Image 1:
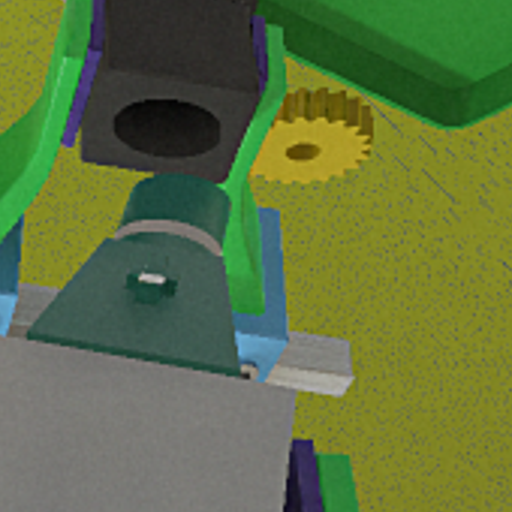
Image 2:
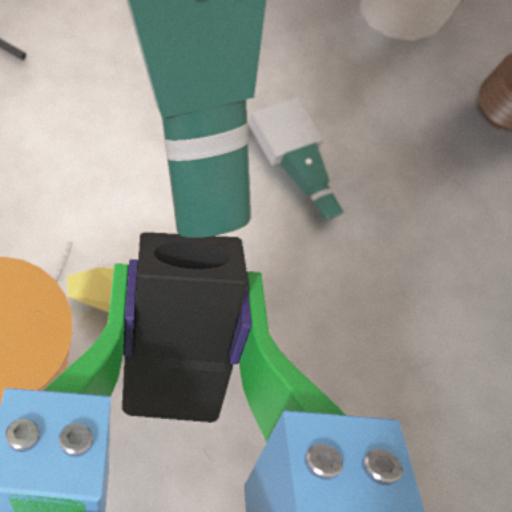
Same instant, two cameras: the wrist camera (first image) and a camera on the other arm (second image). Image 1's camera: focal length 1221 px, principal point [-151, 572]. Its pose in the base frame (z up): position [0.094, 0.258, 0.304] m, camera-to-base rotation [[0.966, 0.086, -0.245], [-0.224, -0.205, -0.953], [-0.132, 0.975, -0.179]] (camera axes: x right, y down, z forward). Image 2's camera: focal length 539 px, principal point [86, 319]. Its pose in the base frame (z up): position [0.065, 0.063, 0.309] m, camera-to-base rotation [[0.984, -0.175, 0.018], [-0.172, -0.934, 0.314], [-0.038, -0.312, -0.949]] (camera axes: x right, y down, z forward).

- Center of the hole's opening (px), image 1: [167, 129]
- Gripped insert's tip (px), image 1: [181, 198]
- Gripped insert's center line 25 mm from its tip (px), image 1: [154, 289]
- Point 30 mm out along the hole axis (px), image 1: [177, 271]
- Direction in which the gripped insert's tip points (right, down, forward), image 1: [0.32, -0.64, 0.70]
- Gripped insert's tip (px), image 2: [213, 226]
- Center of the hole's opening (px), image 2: [191, 255]
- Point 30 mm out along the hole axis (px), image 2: [215, 103]
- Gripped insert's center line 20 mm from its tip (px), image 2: [203, 113]
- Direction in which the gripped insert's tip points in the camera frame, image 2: [0.21, 0.80, 0.56]
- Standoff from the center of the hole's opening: 9.5 mm
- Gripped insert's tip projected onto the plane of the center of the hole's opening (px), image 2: [206, 268]
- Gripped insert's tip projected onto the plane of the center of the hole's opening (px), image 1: [178, 156]
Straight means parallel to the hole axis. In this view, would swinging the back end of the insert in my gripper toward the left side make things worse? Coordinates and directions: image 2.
Yes
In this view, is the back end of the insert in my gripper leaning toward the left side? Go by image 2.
Yes
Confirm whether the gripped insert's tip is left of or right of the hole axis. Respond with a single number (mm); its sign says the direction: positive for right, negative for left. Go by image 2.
3.1
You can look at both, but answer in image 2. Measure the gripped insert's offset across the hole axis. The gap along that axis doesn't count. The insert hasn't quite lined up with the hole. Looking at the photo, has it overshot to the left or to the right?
It has overshot to the right.
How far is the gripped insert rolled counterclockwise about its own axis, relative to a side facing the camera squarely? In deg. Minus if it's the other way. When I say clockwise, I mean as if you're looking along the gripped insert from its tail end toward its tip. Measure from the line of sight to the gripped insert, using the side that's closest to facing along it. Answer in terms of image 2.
9
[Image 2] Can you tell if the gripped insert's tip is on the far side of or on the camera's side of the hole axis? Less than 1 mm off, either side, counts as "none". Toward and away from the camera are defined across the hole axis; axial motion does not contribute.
Camera's side
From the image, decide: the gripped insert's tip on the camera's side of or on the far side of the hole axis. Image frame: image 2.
Camera's side
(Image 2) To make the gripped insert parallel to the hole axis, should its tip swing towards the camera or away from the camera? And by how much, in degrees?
6° away
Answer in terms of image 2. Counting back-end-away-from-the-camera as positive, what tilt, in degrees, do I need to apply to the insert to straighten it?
-6 degrees
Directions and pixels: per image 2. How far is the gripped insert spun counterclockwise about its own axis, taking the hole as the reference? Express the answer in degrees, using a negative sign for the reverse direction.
8
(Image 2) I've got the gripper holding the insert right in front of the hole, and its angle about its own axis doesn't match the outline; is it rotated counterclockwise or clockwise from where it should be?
It's rotated 8° counterclockwise from where it should be.
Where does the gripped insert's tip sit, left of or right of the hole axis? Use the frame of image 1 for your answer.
Right
